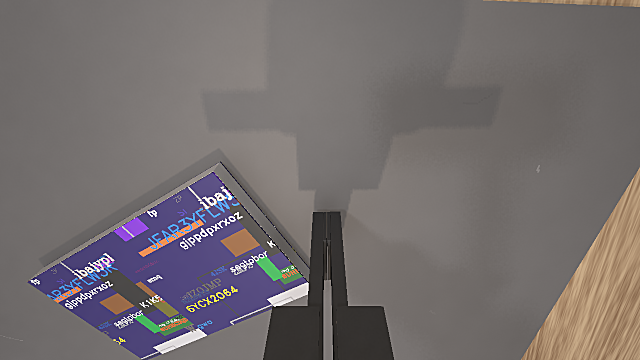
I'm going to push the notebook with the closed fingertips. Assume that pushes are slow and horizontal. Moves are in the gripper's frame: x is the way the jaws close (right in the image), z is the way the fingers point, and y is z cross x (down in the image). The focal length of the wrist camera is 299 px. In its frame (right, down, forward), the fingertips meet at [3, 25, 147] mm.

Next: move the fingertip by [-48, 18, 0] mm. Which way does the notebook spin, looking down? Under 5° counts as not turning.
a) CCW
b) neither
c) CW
b
